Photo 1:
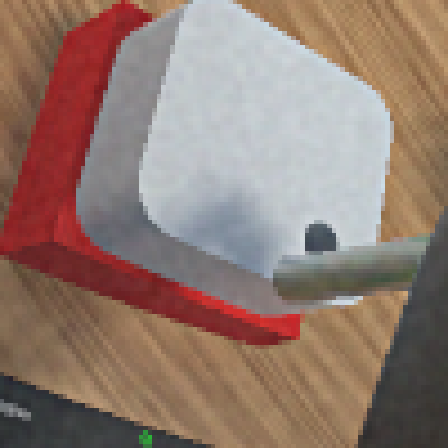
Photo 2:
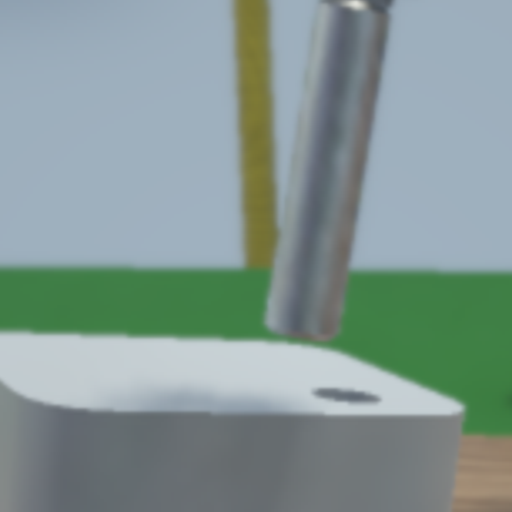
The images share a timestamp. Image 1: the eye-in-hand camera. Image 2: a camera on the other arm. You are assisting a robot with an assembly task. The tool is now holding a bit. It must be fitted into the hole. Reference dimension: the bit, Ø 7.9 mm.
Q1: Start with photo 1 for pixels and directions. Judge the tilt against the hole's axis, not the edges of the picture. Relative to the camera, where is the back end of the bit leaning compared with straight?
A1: Away from the camera
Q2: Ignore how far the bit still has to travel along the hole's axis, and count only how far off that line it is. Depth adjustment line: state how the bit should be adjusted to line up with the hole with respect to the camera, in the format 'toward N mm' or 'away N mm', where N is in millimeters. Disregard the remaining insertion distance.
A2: away 17.3 mm
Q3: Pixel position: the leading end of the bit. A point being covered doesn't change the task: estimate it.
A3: (287, 280)
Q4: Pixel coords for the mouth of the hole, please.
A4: (321, 243)
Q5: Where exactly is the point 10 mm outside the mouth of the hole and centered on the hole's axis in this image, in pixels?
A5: (357, 235)
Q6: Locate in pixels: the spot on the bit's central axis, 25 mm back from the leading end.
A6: (399, 265)
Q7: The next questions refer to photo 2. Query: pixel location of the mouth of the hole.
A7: (346, 395)
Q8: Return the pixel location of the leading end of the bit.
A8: (300, 335)
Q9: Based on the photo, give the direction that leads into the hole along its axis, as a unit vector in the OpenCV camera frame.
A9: [-0.10, 0.98, 0.18]
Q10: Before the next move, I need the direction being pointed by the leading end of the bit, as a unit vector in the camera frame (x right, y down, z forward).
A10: [-0.16, 0.97, 0.16]
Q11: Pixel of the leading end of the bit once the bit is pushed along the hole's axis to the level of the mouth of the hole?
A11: (291, 418)
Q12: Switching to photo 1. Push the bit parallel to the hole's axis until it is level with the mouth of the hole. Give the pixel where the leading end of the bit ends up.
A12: (255, 286)
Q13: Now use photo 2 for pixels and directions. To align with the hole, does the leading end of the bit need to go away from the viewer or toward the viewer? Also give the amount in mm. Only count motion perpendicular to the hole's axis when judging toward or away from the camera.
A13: away, 17.1 mm
